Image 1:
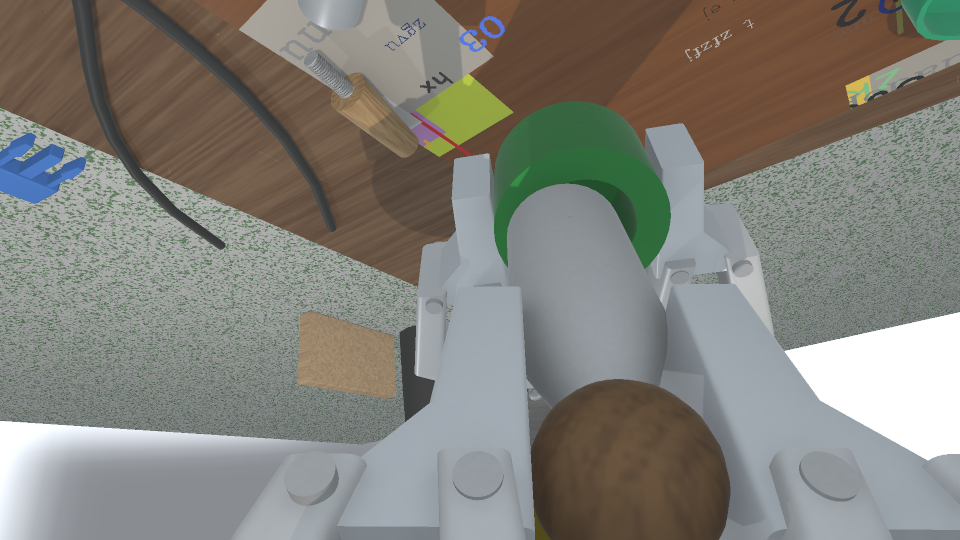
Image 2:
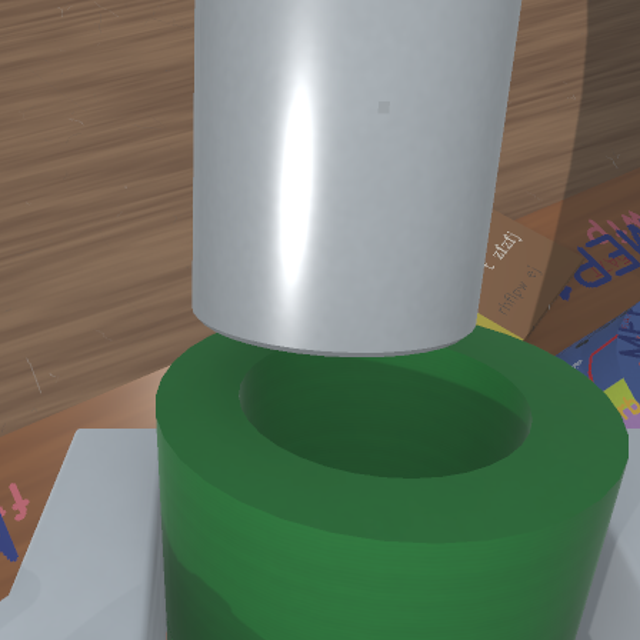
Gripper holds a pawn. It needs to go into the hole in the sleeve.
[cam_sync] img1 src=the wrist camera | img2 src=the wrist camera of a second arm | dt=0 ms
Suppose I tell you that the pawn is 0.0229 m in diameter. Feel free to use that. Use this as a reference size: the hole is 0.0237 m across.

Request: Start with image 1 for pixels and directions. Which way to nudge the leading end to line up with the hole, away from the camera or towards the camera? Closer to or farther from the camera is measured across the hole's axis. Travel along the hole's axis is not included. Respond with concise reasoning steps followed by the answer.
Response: Image 1: leading end at [562, 236], hole at [581, 229]
Image 2: leading end at [330, 315], hole at [381, 395]
Let g be the gap along the axis, d the offset away from image 1's camera, and s the offset to the right in image 1
s ≈ -4.0 mm
In image 1 it looks 0.6 mm out along the axis: 0.55 g + 0.83 d + 0.03 s = 0.6
In image 2 it looks 6.1 mm out along the axis: 0.88 g - 0.45 d + 0.15 s = 6.1
Solving: g = 6.0 mm, d = -3.1 mm
Answer: away
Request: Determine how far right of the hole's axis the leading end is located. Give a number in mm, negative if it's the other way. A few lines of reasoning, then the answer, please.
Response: Leading end at [562, 236], hole at [581, 229]
Gap along the axis ≈ 6.0 mm
Pushed straight in, it lands at [560, 220]
Its miss has a component of 18.9 px left
Scale that way ≈ 4.76 px/mm
Offset = 18.9 / 4.76 = 4.0 mm
Answer: -4.0
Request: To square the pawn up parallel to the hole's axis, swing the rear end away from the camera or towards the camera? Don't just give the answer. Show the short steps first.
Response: Leading end at [562, 236]
50 mm back along its center line: [607, 410]
If it were straight, that would be at [600, 448]
The difference has a component of 33.1 px towards the camera
At about 4.91 px/mm, that's 33.1 / 4.91 = 6.7 mm
Its rear end leans asin(6.7 / 50) = 8° that way, so its leading end points away from the camera
Answer: away
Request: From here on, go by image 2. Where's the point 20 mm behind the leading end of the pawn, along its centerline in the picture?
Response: [350, 51]
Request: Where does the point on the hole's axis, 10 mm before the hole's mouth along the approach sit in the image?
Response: [393, 282]
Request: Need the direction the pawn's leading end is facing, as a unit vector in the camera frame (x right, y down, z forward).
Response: [-0.02, 0.94, 0.35]
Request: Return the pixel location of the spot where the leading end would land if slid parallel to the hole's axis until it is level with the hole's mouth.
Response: [326, 379]
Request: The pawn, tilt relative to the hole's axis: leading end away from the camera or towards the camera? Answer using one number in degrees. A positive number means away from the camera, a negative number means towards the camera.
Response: -8
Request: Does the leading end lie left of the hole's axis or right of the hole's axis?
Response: left
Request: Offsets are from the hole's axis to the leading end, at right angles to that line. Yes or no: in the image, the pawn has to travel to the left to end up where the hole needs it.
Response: No
